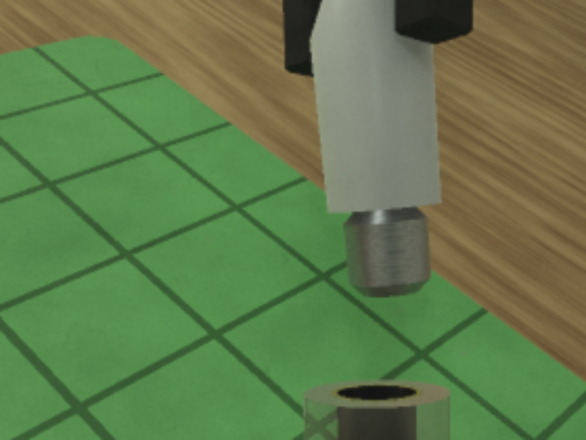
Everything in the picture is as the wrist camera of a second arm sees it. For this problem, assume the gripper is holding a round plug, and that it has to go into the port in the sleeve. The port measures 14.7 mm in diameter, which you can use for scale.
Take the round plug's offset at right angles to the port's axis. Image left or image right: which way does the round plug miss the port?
Image right
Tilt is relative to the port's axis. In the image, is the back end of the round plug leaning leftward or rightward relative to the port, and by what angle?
Leftward, 4.2°
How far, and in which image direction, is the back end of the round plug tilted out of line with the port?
4.2° to the left
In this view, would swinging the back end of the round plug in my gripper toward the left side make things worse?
Yes
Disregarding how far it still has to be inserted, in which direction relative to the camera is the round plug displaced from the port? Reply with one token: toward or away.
toward
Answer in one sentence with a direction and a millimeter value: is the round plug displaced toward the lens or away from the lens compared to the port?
It is displaced 5 mm toward the lens.
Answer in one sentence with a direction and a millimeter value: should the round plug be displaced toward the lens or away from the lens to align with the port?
It should be displaced 5 mm away from the lens.
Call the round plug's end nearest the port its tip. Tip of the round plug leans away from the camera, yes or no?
Yes
